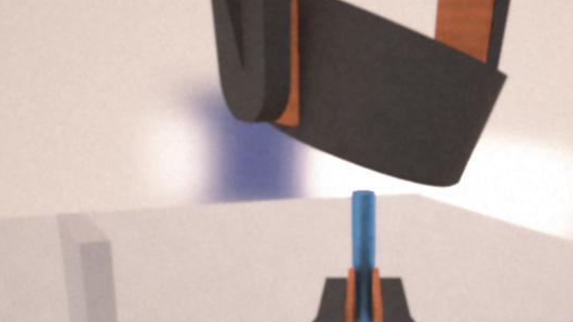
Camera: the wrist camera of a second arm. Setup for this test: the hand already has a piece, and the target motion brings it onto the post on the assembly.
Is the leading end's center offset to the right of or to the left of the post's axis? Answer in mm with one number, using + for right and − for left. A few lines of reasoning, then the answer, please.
Leading end at (357, 143), post at (363, 191)
Gap along the axis ≈ 9.7 mm
Pushed straight on, it lands at (358, 192)
Its miss has a component of 5.4 px left
Scale that way ≈ 4.94 px/mm
Offset = 5.4 / 4.94 = 1.1 mm
Answer: -1.1
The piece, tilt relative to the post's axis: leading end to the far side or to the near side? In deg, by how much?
3° to the far side
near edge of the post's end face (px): (363, 194)
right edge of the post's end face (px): (375, 191)
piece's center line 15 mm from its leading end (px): (385, 65)
